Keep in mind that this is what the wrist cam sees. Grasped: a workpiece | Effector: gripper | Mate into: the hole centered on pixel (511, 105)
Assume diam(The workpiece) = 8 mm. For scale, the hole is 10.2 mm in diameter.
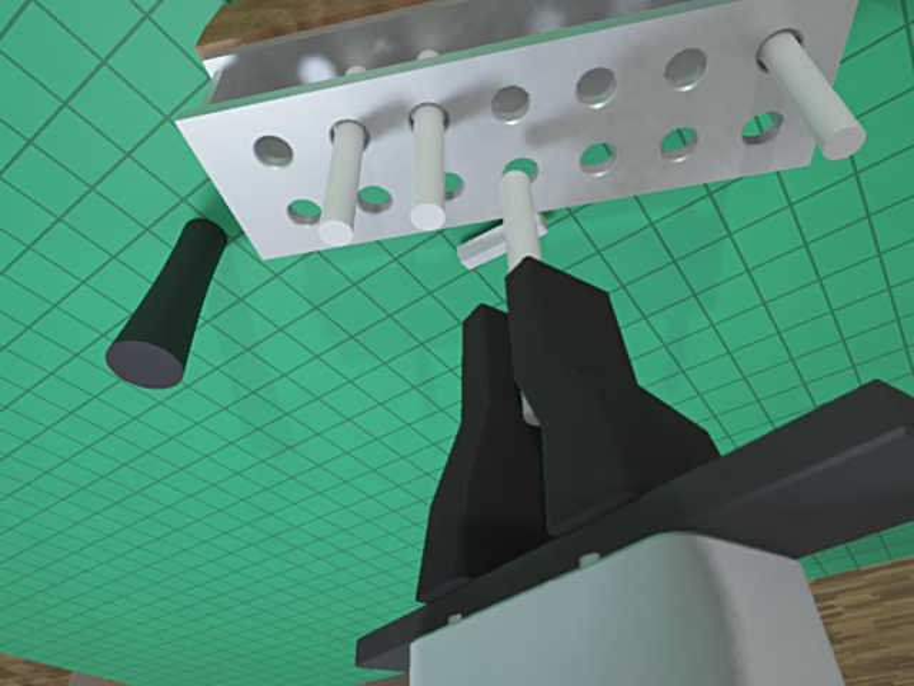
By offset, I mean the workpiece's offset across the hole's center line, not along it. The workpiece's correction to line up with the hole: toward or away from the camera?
Toward
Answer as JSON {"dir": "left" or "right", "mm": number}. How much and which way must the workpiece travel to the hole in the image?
{"dir": "right", "mm": 2}
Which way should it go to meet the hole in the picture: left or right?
Right
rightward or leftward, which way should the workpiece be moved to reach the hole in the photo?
rightward
